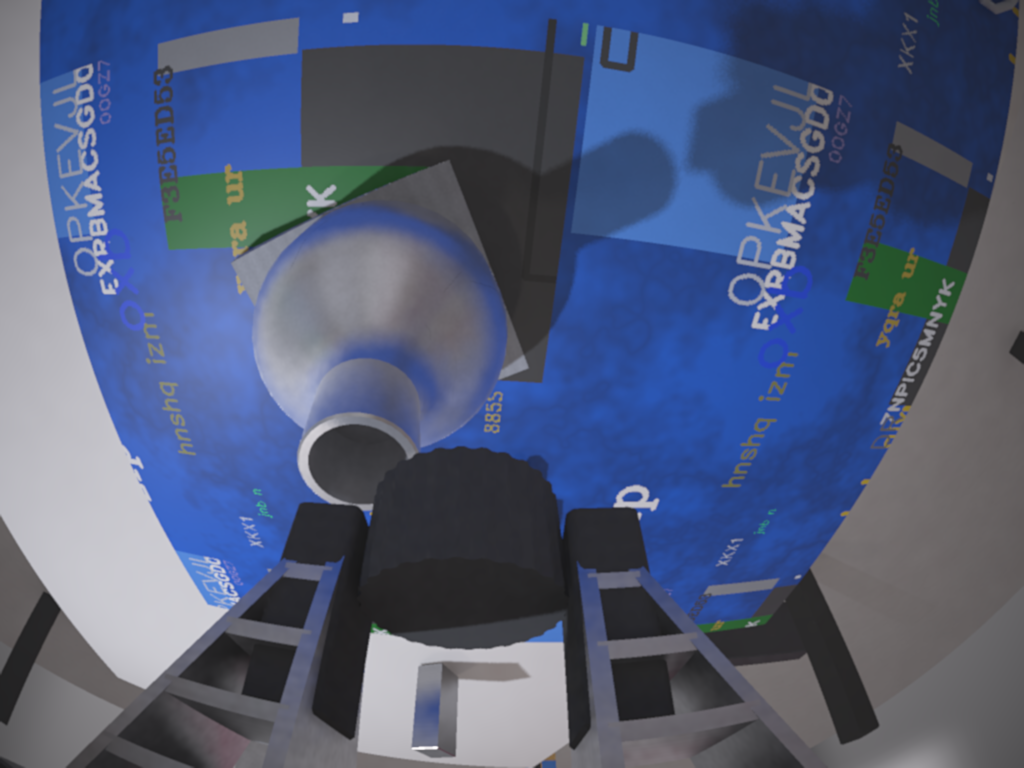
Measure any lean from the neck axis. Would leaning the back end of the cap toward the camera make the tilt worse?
No
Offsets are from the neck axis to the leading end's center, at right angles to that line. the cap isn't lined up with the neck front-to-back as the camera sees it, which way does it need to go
back, away from the camera
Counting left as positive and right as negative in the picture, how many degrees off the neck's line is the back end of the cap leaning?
6°
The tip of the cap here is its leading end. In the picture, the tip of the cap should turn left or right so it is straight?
left
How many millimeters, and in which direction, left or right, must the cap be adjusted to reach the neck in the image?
17 mm, left
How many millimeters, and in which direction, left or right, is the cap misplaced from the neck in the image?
17 mm, right
